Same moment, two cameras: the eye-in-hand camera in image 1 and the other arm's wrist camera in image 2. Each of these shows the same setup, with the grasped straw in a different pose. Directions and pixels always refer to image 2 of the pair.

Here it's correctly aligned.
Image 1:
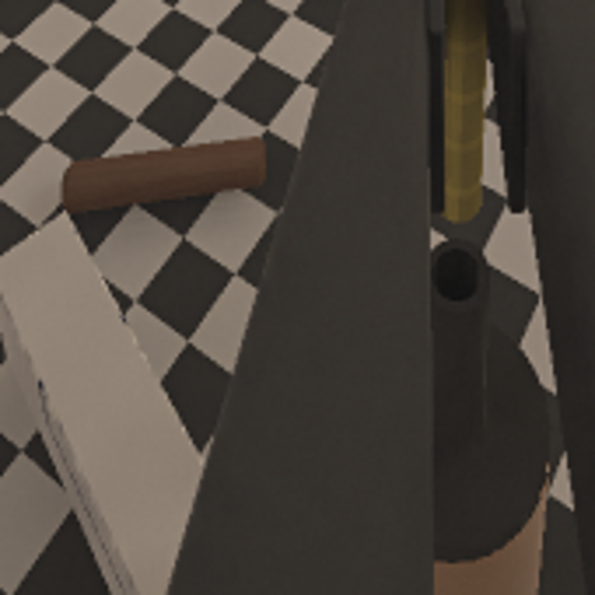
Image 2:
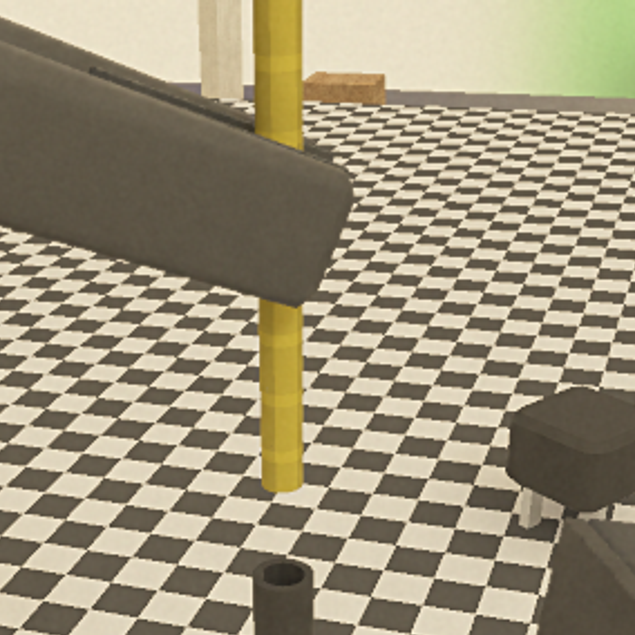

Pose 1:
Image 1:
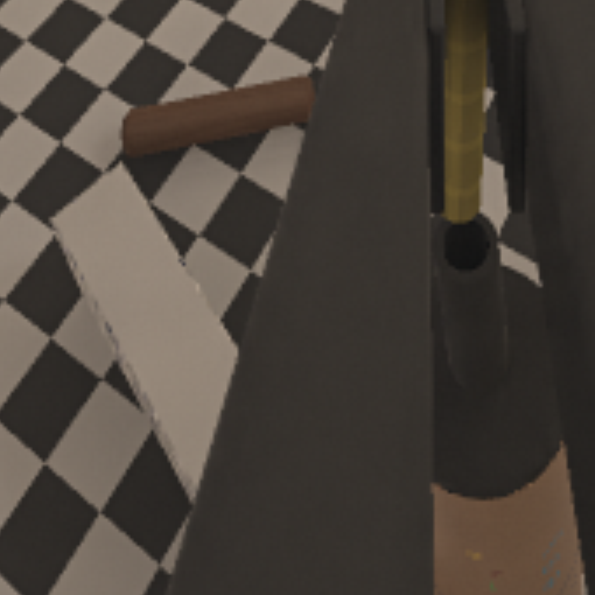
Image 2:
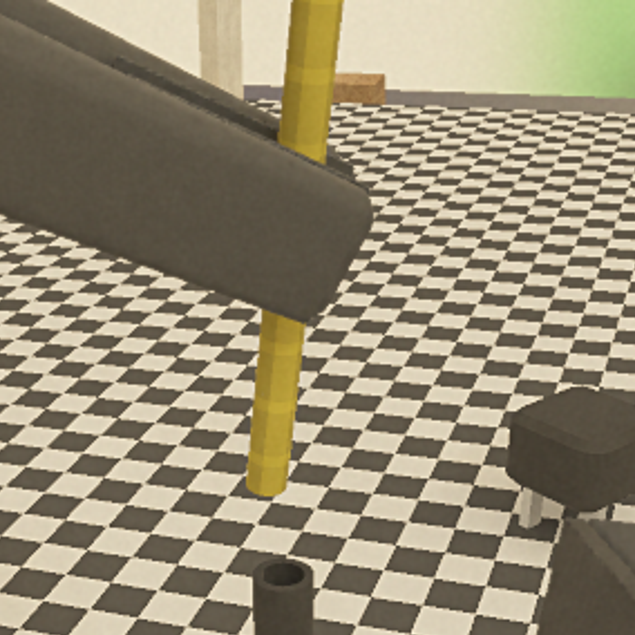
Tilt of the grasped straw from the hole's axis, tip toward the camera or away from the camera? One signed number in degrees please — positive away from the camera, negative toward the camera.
4
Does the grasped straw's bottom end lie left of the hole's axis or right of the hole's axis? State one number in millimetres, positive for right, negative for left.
-2.3
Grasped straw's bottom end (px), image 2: (266, 485)
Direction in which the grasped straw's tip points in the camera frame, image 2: [-0.06, 0.79, 0.61]

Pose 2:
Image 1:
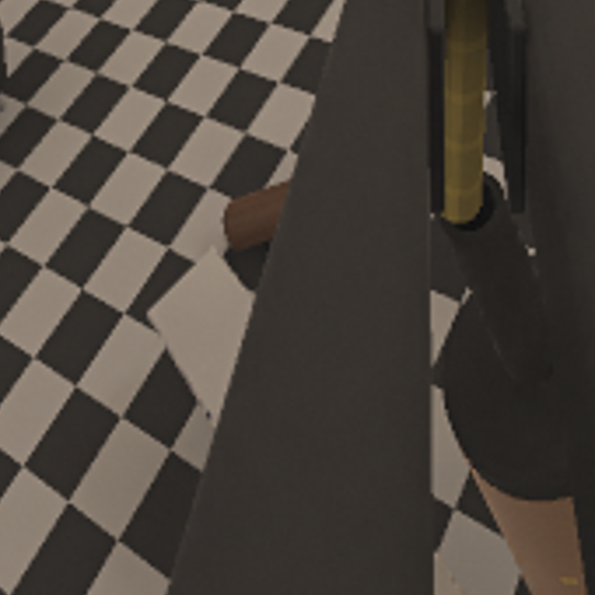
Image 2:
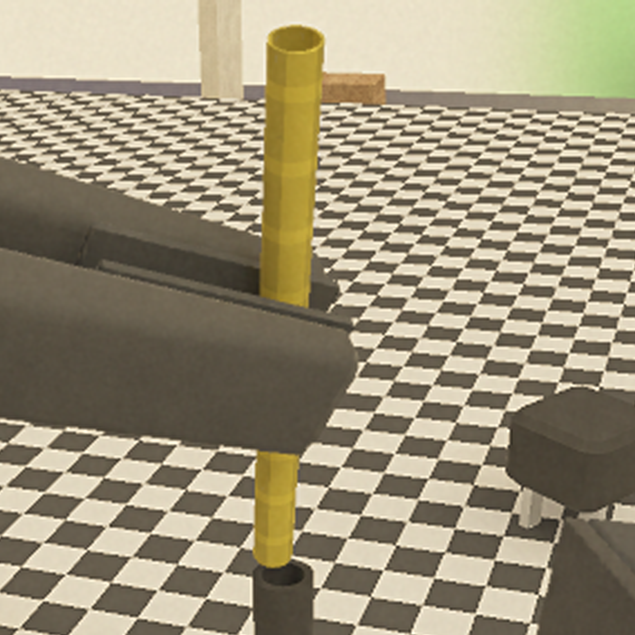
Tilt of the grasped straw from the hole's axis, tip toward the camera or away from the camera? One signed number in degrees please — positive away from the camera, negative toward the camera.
17
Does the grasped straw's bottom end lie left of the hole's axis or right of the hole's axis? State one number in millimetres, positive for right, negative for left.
-1.5
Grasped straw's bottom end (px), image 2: (272, 552)
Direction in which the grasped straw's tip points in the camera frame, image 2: [0.01, 0.63, 0.78]

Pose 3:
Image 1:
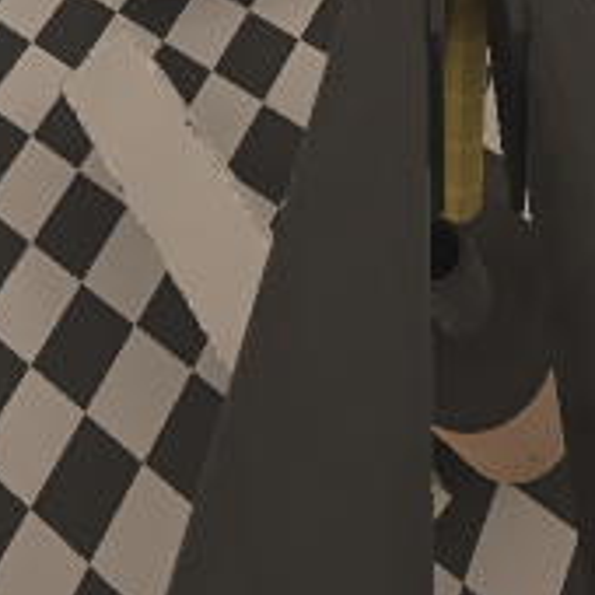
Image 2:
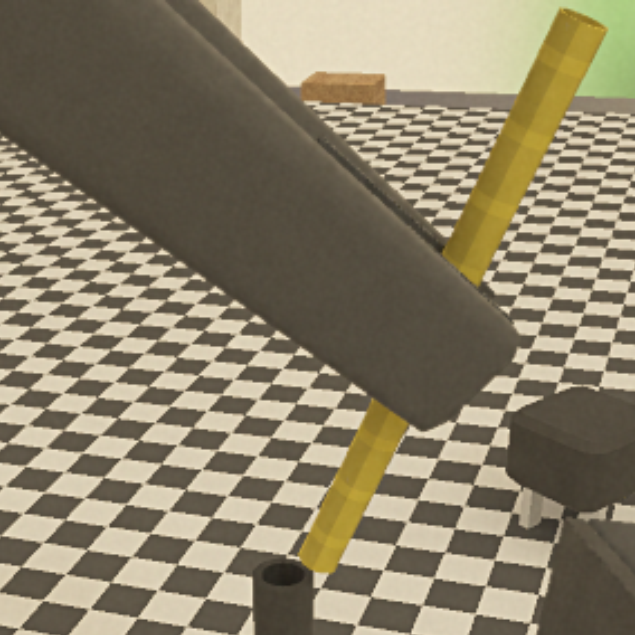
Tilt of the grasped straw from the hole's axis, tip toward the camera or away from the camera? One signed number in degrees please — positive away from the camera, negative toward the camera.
4
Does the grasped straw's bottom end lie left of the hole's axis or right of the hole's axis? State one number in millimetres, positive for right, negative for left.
5.1
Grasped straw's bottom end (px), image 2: (317, 560)
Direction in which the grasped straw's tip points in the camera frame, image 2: [-0.32, 0.74, 0.59]
